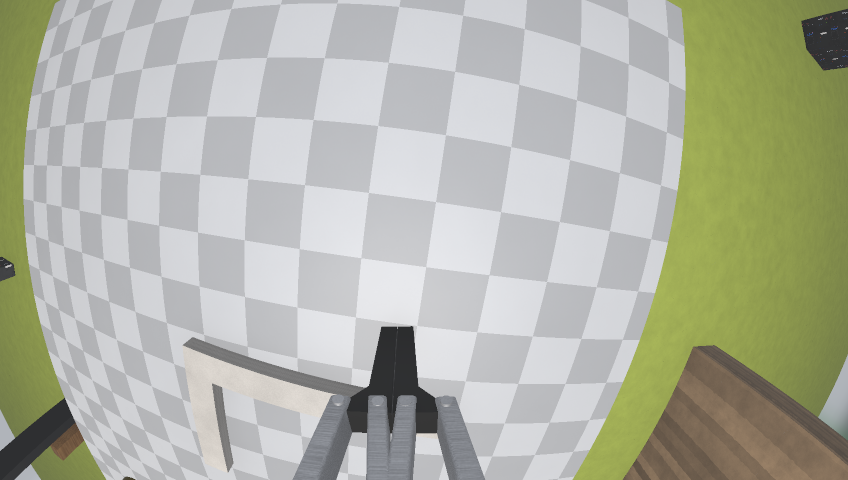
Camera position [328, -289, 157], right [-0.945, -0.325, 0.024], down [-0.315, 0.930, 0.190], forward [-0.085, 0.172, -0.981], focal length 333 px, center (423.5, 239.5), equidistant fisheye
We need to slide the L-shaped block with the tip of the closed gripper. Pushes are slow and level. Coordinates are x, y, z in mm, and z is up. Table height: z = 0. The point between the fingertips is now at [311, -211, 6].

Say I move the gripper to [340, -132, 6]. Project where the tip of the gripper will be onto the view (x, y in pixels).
[315, 425]

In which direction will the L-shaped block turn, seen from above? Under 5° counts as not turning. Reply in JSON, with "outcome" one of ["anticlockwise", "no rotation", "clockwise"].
{"outcome": "clockwise"}
